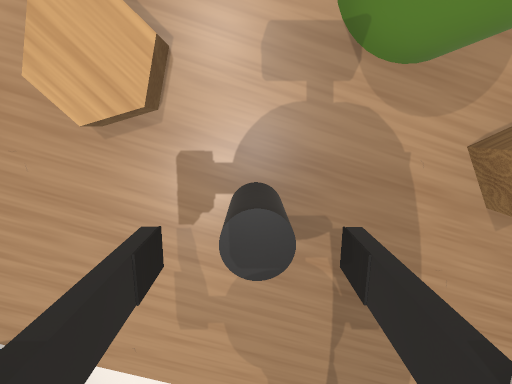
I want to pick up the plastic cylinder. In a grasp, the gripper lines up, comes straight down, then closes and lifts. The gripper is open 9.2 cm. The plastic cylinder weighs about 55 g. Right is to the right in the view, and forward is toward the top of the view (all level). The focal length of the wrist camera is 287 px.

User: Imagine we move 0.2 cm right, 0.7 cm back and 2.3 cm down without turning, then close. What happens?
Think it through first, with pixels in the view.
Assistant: Open fingertips: (178, 242) and (332, 242)
Their height above the table: 2.4 cm
Way in: clear.
The fingers overlap it by 4.0 cm from their tips.
Width at the pads: 3.3 cm
Once gripped, the pads press on it about 10° from head-on.
Weight: about 55 g
Center of mass: (256, 223), 1.2 cm horizontally from the middle of where it's gripped
The pads can hold that.
Answer: It's held firmly, and lifts cleanly.

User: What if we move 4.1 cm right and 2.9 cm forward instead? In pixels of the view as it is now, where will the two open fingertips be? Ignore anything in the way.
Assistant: (241, 191) and (426, 192)

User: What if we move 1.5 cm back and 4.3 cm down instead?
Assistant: (183, 241) and (320, 242)
